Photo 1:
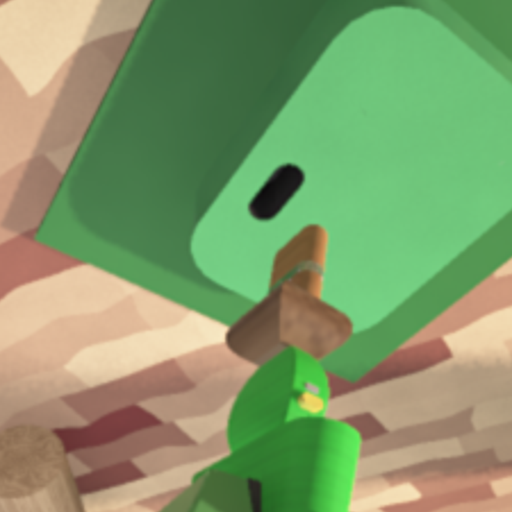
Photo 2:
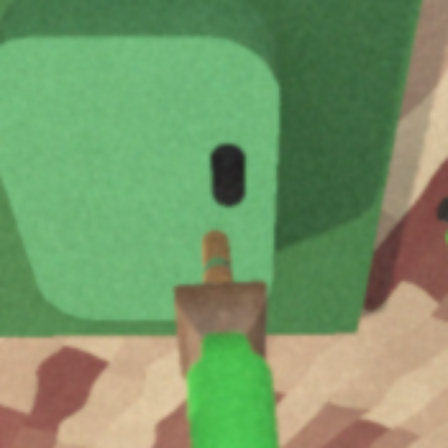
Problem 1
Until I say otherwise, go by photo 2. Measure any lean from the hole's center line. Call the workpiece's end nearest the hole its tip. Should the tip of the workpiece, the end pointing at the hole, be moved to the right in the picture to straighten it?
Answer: Yes
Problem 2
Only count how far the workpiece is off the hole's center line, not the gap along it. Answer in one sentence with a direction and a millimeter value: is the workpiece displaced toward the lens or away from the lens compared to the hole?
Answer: It is displaced 3.9 mm away from the lens.
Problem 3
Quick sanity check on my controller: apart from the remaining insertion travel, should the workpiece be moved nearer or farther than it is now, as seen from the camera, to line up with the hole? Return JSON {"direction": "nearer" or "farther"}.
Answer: {"direction": "nearer"}
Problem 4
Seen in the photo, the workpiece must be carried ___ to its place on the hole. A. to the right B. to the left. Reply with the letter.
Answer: A
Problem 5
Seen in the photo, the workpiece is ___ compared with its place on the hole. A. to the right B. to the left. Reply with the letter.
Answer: B
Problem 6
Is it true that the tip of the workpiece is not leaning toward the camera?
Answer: Yes
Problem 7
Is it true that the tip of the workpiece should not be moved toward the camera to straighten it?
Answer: No
